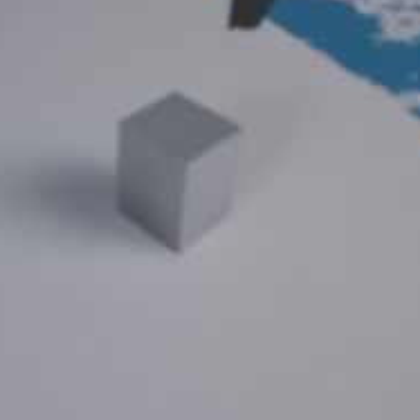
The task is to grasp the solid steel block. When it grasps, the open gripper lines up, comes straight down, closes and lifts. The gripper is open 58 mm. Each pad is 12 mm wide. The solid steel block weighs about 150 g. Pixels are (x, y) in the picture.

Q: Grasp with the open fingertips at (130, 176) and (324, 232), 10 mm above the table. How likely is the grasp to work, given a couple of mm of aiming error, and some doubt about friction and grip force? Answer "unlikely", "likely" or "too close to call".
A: too close to call
